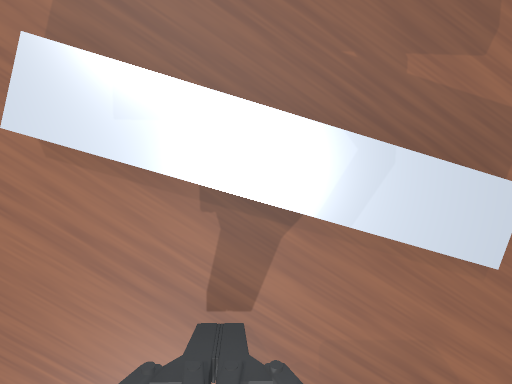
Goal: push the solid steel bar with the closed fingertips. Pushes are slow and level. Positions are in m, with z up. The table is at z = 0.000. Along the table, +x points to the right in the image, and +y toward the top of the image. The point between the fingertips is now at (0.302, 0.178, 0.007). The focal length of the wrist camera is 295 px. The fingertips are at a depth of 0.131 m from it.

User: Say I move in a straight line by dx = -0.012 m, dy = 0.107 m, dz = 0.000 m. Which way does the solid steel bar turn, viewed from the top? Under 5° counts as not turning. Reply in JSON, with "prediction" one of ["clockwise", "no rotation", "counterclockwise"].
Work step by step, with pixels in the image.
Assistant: The push goes from (220, 333) to (188, 84).
In the image, it goes mostly up.
The center of mass is at (273, 158).
The push's line passes left of the center of mass.
Pushing up, left of the center of mass, turns it clockwise.
Answer: {"prediction": "clockwise"}
